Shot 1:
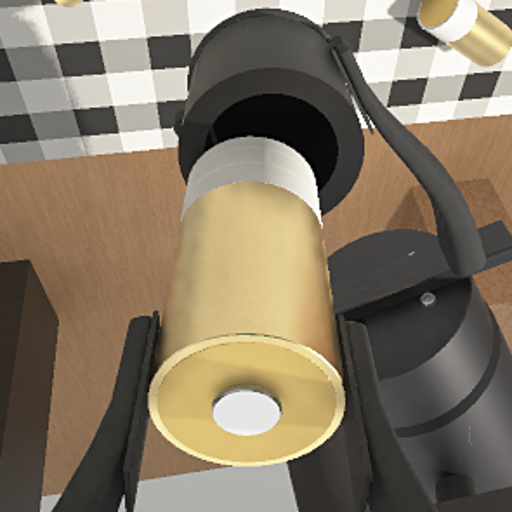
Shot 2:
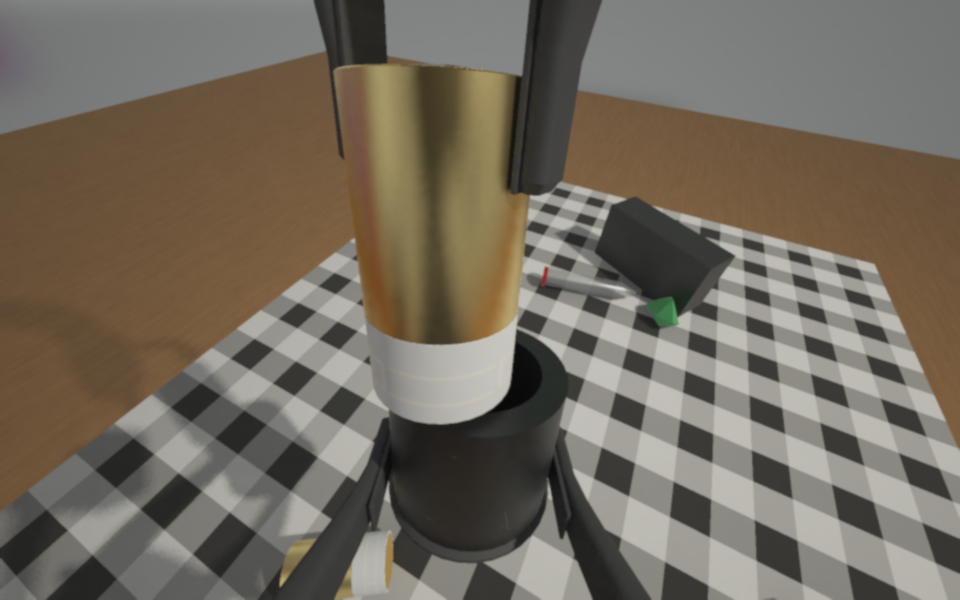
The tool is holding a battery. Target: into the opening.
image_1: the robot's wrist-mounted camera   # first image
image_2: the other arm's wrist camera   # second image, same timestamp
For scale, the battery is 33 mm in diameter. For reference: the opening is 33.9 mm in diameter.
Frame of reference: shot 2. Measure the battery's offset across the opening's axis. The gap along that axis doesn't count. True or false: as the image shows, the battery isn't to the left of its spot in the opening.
False
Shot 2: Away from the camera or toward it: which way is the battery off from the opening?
toward
